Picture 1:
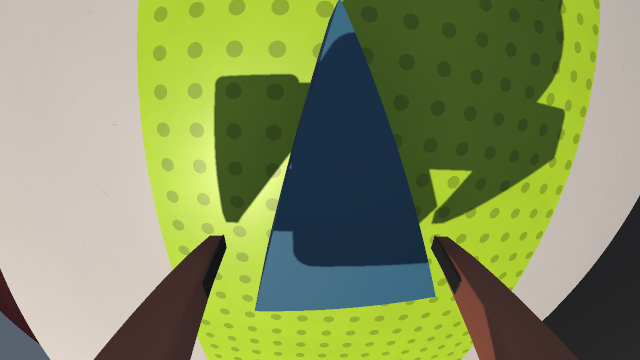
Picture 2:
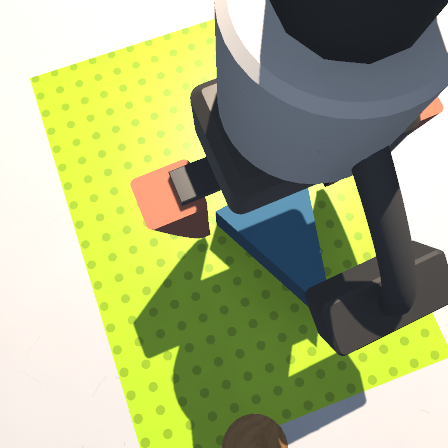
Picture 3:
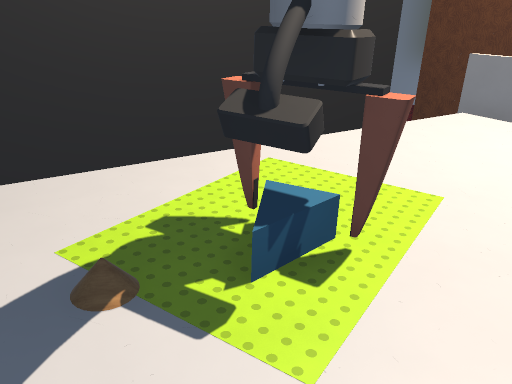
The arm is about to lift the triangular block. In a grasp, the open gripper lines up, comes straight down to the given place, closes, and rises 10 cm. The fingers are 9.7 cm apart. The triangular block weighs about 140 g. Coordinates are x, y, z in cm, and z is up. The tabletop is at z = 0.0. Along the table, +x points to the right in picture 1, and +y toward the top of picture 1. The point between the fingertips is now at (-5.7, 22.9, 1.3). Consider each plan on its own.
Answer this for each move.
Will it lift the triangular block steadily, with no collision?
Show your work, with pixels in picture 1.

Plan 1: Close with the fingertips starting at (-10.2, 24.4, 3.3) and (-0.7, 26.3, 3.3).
Open fingertips: (214, 243) and (474, 195)
Their height above the table: 3.3 cm
Way in: clear.
The fingers overlap it by 1.1 cm from their tips.
Width at the pads: 5.1 cm
Once gripped, the pads press on it about 20° from head-on.
Weight: about 140 g
Center of mass: (341, 204), 0.1 cm horizontally from the middle of where it's gripped
The pads can hold that.
Answer: Yes

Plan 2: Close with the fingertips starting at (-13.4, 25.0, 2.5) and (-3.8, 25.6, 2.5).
Open fingertips: (149, 216) and (388, 204)
Their height above the table: 2.5 cm
Way in: a finger hits the triangular block at (401, 242).
Answer: No
